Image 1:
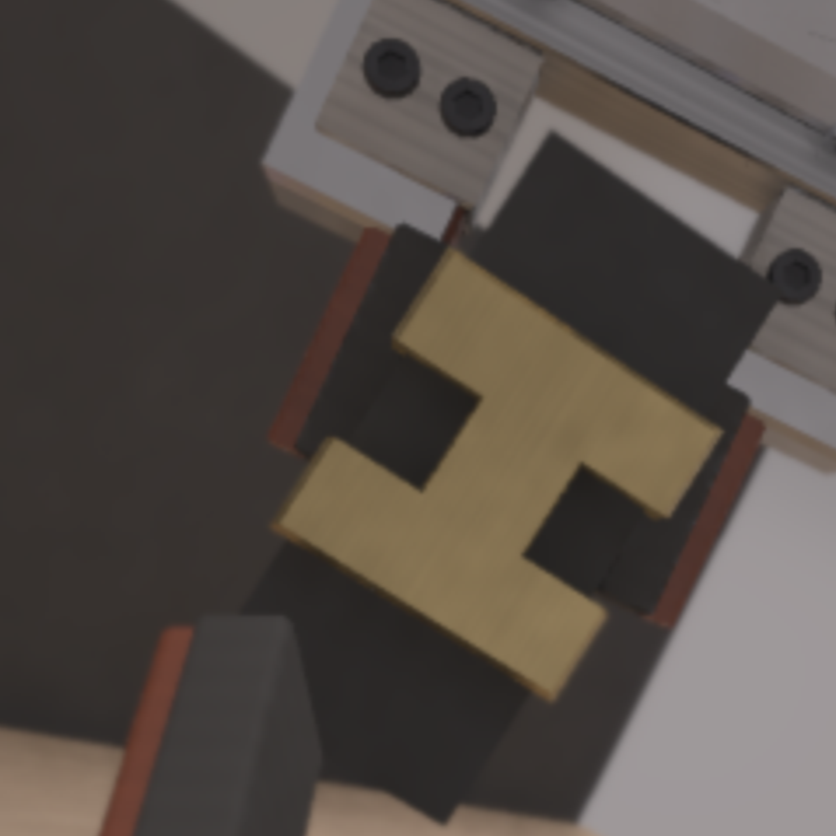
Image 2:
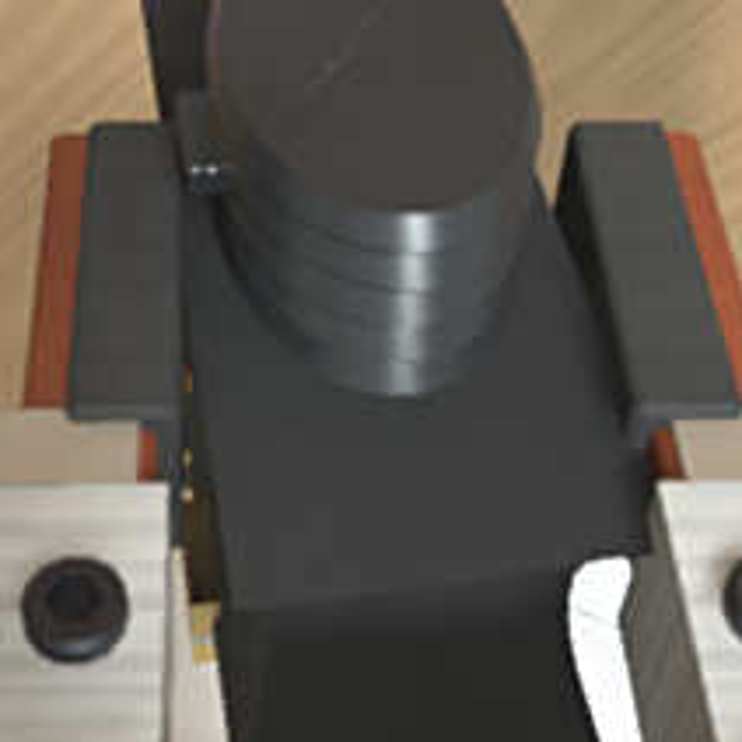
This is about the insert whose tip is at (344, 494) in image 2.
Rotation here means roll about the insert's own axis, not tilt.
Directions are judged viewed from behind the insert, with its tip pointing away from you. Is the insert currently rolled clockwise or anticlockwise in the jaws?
anticlockwise
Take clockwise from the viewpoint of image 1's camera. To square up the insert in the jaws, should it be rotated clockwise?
no
